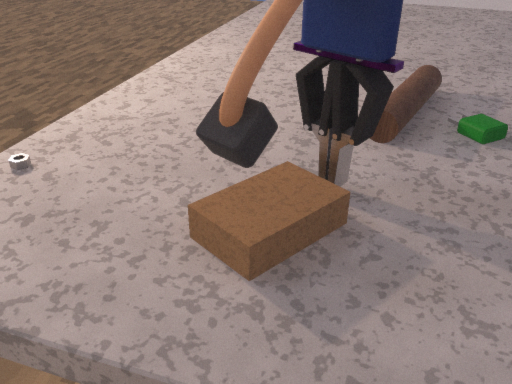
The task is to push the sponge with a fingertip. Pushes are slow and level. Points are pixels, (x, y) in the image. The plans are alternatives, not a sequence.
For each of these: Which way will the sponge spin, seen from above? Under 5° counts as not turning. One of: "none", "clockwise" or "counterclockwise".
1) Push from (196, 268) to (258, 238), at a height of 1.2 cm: counterclockwise
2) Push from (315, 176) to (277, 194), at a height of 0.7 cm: counterclockwise
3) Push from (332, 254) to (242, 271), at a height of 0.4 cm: clockwise
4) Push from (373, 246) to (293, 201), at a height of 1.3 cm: counterclockwise
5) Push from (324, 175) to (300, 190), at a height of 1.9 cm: none
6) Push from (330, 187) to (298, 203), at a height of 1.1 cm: none
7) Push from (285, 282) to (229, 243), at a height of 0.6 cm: clockwise
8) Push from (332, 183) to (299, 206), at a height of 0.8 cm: none
